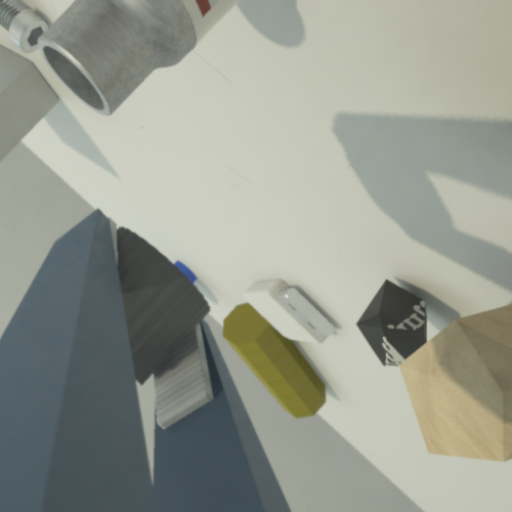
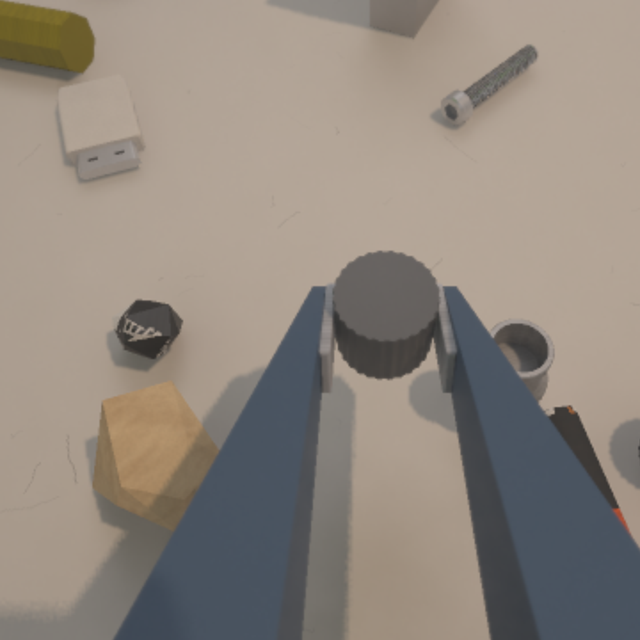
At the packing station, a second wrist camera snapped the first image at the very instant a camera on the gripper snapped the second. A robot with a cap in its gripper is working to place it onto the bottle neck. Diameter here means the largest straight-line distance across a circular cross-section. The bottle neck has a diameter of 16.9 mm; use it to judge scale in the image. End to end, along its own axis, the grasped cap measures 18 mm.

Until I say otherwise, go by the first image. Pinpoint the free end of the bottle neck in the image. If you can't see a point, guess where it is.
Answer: [73, 78]

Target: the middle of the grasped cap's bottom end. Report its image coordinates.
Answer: [164, 269]

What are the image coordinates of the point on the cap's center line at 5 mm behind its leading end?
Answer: [145, 289]

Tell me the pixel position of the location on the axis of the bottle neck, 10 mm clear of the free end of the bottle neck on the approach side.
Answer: [31, 122]

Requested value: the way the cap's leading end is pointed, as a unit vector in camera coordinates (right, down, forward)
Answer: [0.68, -0.73, 0.08]

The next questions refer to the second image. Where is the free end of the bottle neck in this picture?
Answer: [520, 347]

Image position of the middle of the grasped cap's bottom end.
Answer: [383, 336]

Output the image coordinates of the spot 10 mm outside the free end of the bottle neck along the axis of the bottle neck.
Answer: [529, 326]

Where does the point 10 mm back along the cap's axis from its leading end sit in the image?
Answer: [385, 314]

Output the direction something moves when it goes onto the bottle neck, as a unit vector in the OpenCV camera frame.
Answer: [0.00, 0.52, 0.86]

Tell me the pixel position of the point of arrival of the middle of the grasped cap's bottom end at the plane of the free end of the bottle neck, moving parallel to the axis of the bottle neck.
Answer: [382, 358]

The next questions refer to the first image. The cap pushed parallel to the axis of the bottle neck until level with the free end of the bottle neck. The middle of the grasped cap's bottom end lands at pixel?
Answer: [206, 224]

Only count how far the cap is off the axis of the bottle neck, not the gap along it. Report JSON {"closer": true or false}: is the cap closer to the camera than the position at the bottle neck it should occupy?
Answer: {"closer": false}

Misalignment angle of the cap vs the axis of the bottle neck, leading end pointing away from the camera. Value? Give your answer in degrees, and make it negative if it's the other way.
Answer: 0.9

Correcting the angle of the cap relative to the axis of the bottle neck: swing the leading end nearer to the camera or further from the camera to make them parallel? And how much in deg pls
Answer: Nearer, 0.9°

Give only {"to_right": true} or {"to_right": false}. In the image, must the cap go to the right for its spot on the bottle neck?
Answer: {"to_right": false}

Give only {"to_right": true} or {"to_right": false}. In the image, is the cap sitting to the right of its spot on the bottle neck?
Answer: {"to_right": true}
